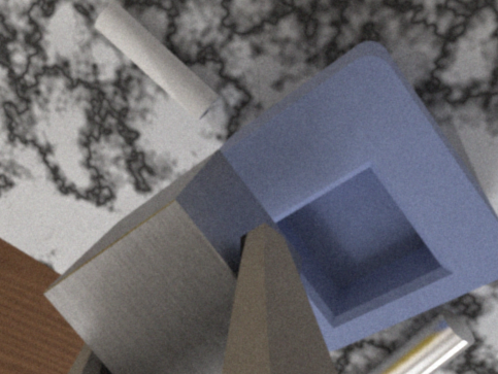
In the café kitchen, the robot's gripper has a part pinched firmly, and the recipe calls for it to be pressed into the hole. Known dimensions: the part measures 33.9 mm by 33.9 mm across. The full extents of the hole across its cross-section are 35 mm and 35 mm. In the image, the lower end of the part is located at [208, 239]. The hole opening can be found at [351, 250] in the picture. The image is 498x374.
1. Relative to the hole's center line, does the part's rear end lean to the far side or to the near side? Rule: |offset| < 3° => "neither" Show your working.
Leading end at [208, 239]
30 mm back along its center line: [171, 304]
If it were straight, that would be at [161, 311]
The difference has a component of 9.7 px to the near side
At about 4.09 px/mm, that's 9.7 / 4.09 = 2.4 mm
Its rear end leans asin(2.4 / 30) = 5° that way, so its leading end points to the far side
=> Near side

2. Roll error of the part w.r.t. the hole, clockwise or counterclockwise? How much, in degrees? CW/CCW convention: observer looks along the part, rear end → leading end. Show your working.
Across its leading end, its midline runs from [166, 186] to [248, 290]
Matched to the hole, that would run from [166, 186] to [248, 290]
So it's rolled about 0°
=> 0°

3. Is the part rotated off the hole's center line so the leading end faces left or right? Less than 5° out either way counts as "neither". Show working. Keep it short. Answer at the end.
Leading end at [208, 239]
30 mm back along its center line: [171, 304]
If it were straight, that would be at [161, 311]
The difference has a component of 8.8 px right
At about 5.07 px/mm, that's 8.8 / 5.07 = 1.7 mm
Its rear end leans asin(1.7 / 30) = 3° that way, so its leading end points left
=> neither

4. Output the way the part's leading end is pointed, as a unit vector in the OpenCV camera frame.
[0.17, -0.28, 0.94]

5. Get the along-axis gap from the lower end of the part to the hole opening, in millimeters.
20.4 mm

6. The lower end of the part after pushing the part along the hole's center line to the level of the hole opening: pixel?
[229, 206]

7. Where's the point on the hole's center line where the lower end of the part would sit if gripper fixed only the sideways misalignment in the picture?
[348, 291]

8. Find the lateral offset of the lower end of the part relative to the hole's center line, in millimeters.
36.6 mm
